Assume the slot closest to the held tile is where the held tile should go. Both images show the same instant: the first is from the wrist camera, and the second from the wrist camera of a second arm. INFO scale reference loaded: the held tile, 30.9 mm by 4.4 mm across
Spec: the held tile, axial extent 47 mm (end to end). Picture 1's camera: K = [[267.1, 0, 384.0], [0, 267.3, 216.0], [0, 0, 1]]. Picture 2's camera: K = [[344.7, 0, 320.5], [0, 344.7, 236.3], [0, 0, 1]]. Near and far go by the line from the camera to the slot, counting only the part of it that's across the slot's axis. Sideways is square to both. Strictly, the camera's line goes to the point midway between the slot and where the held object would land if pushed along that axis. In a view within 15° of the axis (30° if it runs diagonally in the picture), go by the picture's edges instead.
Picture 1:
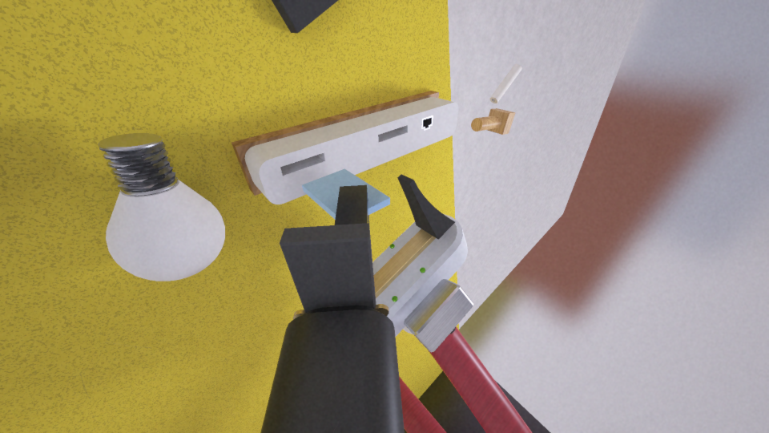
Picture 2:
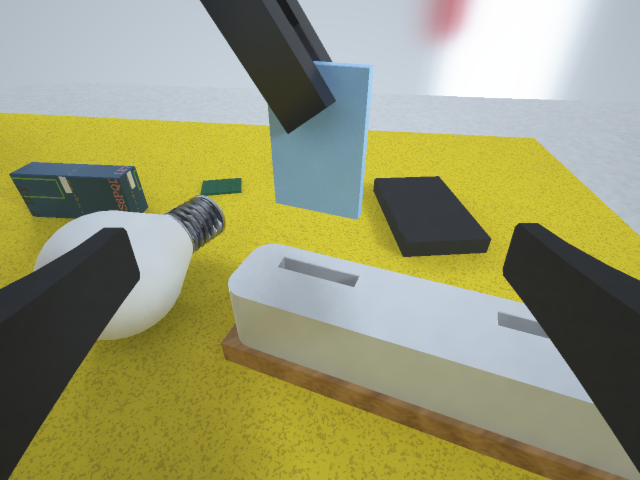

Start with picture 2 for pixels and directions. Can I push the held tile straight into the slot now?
Yes. It's lined up and straight, so guide it straight in.
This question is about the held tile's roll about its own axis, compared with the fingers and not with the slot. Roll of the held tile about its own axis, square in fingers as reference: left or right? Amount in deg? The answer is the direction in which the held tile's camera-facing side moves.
0°
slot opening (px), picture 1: (304, 164)
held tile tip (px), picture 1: (324, 179)
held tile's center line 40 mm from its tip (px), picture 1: (360, 206)
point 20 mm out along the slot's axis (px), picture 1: (317, 174)
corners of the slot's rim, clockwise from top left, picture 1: (280, 167), (323, 153), (325, 161), (283, 175)
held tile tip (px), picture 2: (317, 208)
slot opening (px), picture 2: (317, 271)
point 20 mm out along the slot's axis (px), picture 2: (317, 230)
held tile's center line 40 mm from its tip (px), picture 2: (317, 89)
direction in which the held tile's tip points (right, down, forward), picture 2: [-0.01, 0.82, 0.58]
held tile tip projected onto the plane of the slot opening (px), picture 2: (317, 271)
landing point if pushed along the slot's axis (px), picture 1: (304, 164)
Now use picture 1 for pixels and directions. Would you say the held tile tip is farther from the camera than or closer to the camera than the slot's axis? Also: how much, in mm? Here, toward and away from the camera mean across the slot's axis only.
0 mm
